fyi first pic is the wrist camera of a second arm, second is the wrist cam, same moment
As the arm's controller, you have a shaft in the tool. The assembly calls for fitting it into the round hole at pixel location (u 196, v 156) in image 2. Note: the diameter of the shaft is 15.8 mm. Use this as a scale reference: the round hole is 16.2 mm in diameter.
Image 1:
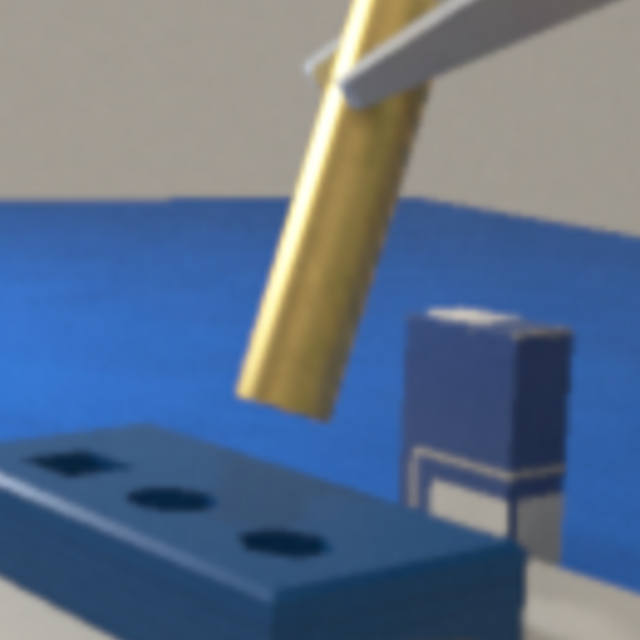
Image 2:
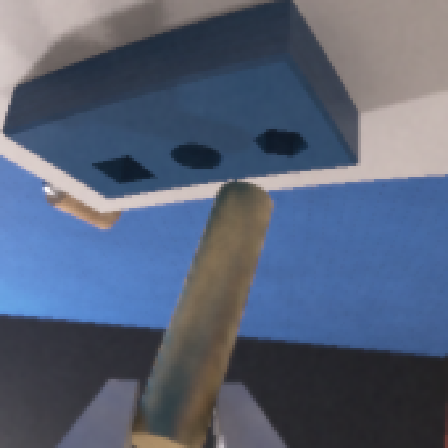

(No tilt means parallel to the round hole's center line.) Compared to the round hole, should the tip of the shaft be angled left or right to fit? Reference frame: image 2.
Left.
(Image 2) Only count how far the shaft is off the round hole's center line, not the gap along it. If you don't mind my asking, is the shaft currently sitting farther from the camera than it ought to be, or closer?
closer
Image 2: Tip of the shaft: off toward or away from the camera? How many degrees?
Away, 17°
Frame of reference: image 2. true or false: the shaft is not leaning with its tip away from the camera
false
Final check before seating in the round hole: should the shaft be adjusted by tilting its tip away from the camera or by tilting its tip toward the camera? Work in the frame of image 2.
It should be adjusted by tilting its tip 17° toward the camera.
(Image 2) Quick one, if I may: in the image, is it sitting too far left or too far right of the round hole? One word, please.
right
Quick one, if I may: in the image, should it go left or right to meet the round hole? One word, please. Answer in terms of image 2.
left
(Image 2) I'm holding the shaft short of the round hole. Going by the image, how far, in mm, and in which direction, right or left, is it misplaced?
15 mm, right
